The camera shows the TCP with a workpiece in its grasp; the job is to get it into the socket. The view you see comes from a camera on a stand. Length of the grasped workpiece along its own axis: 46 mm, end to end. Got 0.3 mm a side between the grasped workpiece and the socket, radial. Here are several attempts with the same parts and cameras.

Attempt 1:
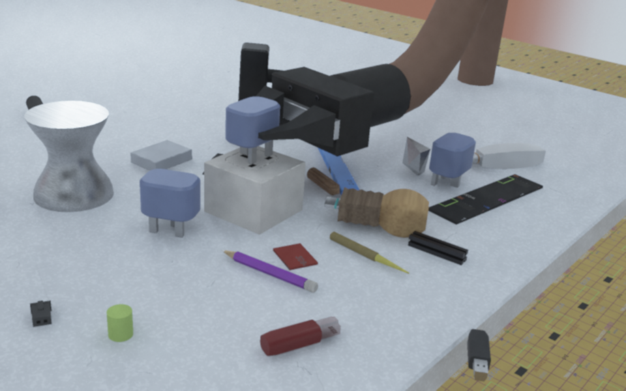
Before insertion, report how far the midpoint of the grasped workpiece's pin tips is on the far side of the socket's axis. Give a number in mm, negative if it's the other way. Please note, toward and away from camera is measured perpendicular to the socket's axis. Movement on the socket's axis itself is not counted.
0.2
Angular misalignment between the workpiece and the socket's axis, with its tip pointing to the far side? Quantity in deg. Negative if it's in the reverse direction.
0

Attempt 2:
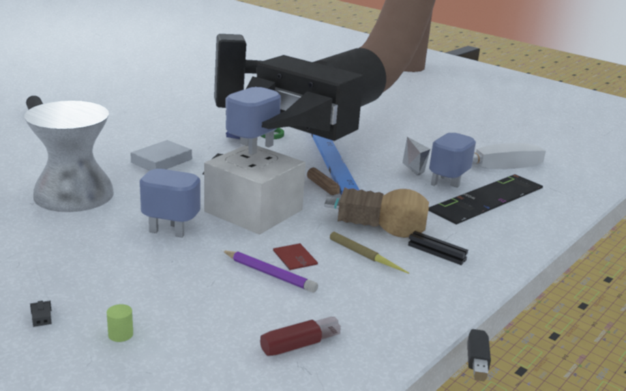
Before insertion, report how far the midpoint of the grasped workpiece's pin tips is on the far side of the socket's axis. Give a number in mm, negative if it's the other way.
0.0
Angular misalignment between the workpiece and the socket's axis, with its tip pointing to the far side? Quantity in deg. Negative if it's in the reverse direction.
0

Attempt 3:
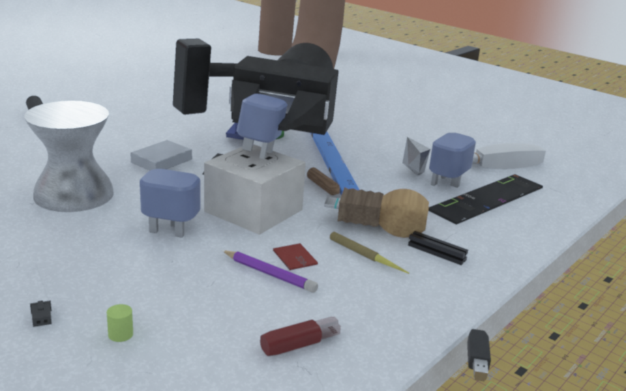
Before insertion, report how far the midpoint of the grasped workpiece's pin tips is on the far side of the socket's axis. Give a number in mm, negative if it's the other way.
2.0
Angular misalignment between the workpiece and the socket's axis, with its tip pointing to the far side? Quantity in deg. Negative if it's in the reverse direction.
-6

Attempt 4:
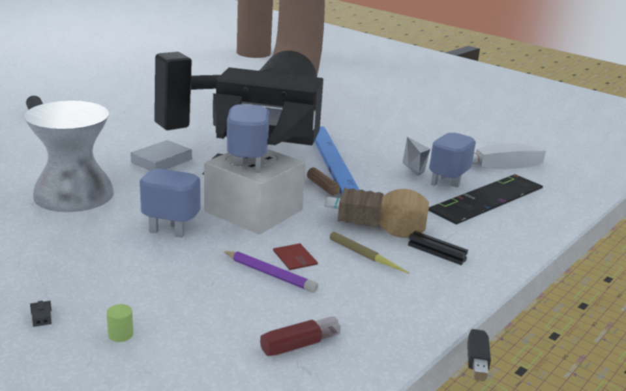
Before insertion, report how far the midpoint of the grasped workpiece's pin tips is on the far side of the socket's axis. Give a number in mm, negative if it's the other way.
-14.7
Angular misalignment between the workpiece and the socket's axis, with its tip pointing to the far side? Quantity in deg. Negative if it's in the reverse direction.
0
